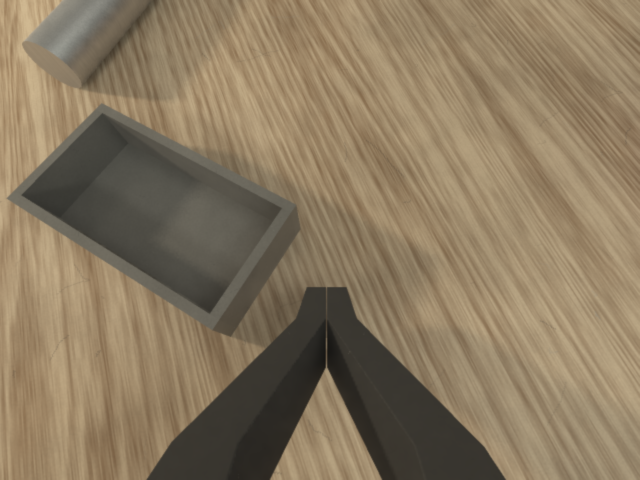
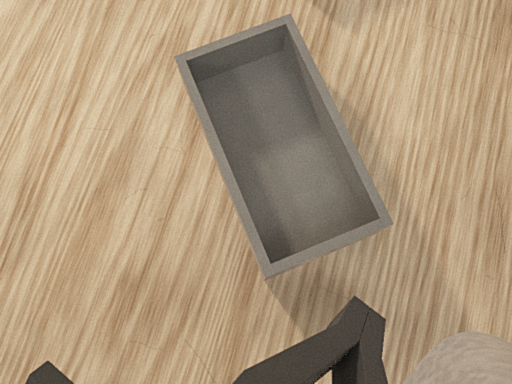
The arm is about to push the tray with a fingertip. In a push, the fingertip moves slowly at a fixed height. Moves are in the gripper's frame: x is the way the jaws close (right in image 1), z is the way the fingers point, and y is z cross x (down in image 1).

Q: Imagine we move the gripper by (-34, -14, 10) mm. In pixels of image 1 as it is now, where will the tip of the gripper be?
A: (241, 264)

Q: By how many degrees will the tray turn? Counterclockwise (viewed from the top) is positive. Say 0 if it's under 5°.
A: 0
